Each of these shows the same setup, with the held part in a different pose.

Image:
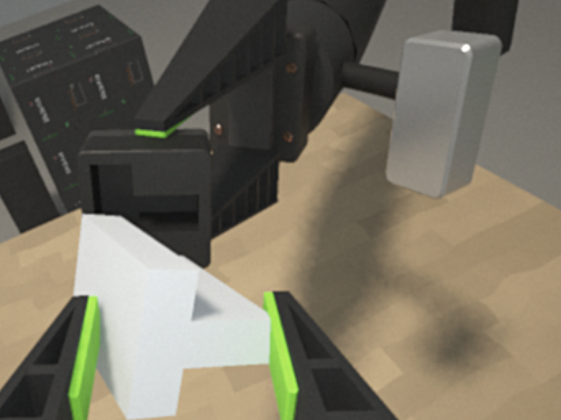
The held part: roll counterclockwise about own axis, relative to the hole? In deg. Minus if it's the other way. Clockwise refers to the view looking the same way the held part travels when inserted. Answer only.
-13
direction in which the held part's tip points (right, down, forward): [-0.40, -0.27, 0.88]

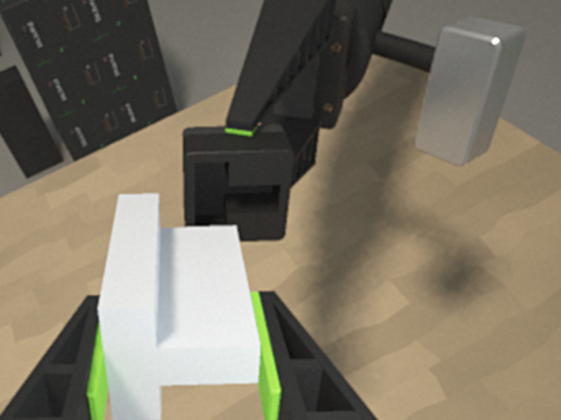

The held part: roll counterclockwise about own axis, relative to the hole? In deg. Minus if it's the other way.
0
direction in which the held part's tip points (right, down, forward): [-0.01, -0.53, 0.85]

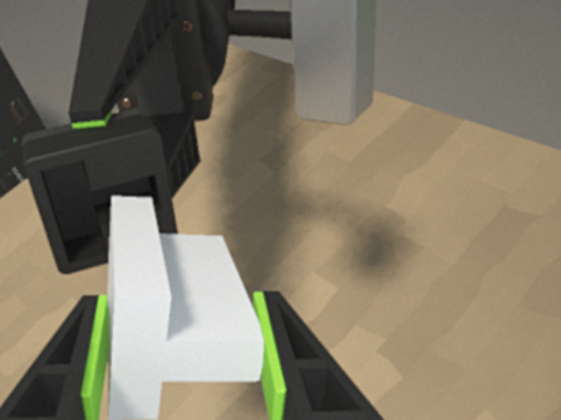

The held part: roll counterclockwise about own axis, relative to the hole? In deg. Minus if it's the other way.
-15
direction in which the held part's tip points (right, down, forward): [-0.11, -0.47, 0.88]
